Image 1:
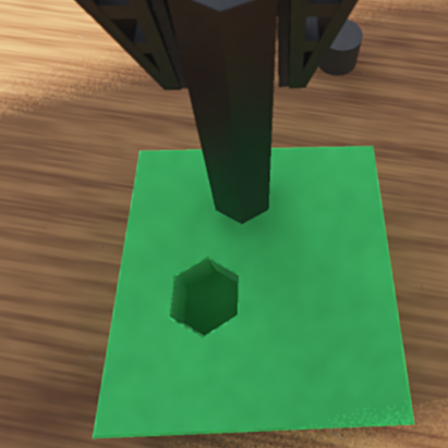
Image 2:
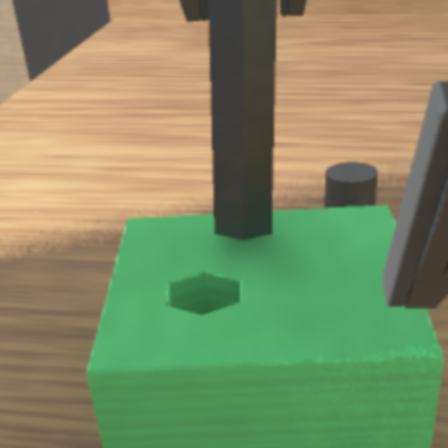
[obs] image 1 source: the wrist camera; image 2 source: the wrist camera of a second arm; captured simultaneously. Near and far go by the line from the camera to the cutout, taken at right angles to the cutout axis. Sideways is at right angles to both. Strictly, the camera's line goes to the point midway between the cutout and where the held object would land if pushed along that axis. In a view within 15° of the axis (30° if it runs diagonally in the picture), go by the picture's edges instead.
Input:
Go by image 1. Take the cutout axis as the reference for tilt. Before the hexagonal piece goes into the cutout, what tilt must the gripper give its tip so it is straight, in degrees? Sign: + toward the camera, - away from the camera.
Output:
-3°
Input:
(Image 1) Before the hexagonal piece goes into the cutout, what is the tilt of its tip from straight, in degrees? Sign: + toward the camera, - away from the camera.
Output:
+3°
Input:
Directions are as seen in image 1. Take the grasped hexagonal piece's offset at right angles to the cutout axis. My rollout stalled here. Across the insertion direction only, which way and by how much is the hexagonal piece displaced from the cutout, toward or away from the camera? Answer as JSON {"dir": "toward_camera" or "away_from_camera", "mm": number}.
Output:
{"dir": "away_from_camera", "mm": 21.4}
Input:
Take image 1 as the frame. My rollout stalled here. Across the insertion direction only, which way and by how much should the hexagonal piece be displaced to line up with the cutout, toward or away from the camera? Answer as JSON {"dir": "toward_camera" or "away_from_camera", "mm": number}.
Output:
{"dir": "toward_camera", "mm": 21.4}
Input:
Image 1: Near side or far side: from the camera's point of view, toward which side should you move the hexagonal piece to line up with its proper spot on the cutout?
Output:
Near side
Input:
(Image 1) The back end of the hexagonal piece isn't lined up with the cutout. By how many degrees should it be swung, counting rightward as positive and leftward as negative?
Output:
-4°
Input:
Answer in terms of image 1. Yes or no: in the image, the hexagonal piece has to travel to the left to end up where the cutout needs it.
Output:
Yes
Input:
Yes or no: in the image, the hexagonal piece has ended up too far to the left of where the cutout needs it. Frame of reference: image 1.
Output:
No
